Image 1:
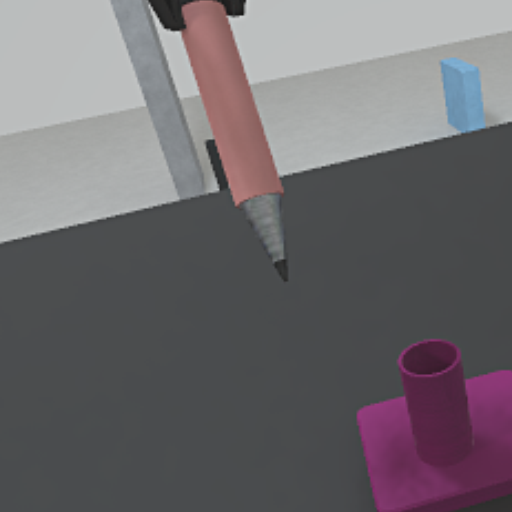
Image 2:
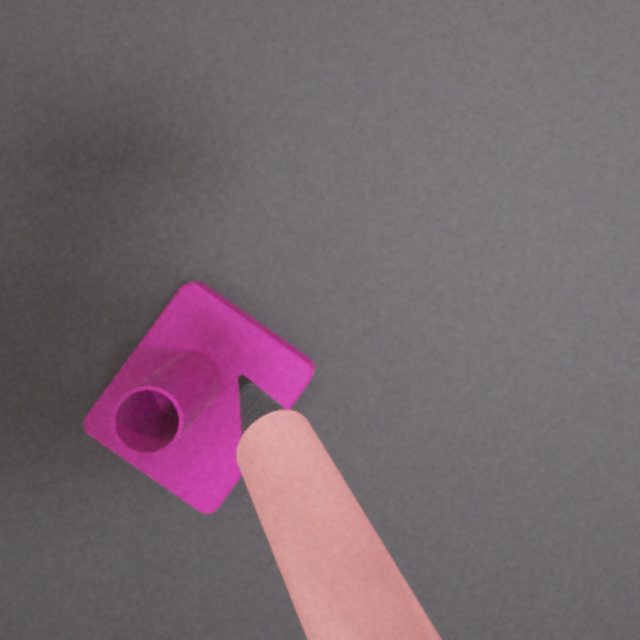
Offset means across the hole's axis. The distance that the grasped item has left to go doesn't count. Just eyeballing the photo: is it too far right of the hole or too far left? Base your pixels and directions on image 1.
It's too far left.
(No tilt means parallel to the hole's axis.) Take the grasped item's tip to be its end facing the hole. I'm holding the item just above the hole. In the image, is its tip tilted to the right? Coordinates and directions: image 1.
Yes
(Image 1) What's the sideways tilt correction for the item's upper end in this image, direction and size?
Right, 5°
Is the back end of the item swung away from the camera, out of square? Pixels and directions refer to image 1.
Yes
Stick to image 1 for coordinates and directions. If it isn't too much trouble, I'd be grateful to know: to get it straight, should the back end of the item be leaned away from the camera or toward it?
Toward
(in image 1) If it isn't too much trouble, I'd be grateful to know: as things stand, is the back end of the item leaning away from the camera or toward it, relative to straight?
Away
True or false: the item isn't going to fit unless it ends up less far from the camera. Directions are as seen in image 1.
True
